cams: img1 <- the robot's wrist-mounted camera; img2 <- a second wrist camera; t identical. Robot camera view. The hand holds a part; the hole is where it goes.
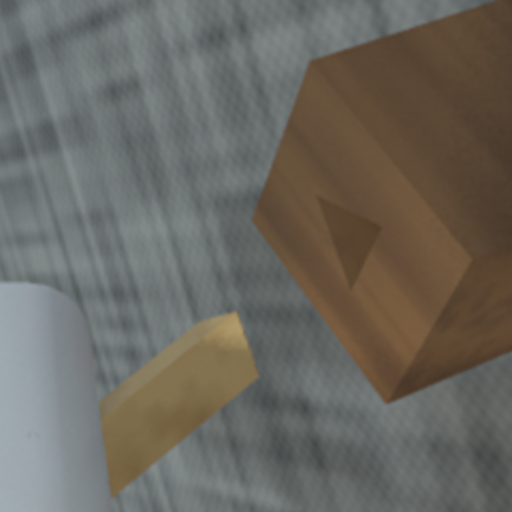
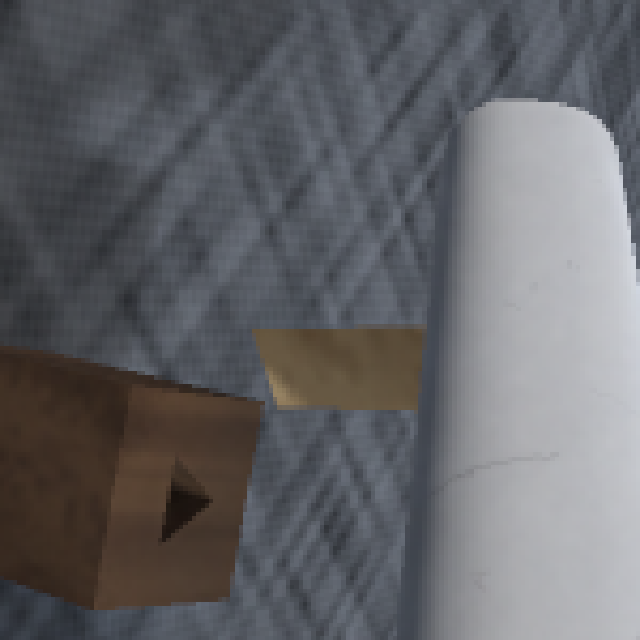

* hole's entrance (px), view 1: [349, 237]
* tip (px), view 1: [234, 334]
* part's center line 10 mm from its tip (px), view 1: [149, 402]
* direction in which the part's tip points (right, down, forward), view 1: [0.76, -0.58, 0.29]
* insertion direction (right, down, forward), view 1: [0.89, -0.33, 0.31]
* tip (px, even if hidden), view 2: [277, 358]
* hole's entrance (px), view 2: [183, 500]
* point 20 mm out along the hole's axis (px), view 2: [378, 552]
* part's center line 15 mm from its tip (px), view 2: [405, 358]
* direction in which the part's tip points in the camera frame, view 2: [-0.80, 0.08, 0.59]
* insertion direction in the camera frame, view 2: [-0.90, -0.11, 0.41]
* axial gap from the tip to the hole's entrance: 5.3 mm
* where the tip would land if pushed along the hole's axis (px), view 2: [228, 348]
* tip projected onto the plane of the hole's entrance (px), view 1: [285, 314]
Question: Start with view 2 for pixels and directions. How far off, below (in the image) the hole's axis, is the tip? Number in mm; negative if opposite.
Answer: -14.3
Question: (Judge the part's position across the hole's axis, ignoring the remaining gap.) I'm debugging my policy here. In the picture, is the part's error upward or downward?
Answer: Upward
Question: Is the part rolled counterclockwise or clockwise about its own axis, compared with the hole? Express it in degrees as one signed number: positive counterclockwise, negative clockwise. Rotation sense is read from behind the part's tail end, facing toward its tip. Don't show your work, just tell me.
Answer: 30
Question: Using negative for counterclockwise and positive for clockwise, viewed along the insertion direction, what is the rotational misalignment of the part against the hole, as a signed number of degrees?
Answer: -30°
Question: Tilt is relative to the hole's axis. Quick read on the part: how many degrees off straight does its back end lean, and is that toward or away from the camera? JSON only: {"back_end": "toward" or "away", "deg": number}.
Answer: {"back_end": "toward", "deg": 15}
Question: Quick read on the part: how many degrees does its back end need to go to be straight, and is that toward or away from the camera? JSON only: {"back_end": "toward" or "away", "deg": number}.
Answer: {"back_end": "away", "deg": 15}
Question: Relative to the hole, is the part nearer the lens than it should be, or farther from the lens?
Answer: Farther
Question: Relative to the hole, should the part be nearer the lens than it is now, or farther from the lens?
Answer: Nearer
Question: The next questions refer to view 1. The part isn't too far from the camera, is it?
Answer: Yes, it is.
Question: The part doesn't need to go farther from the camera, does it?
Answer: No, it doesn't.
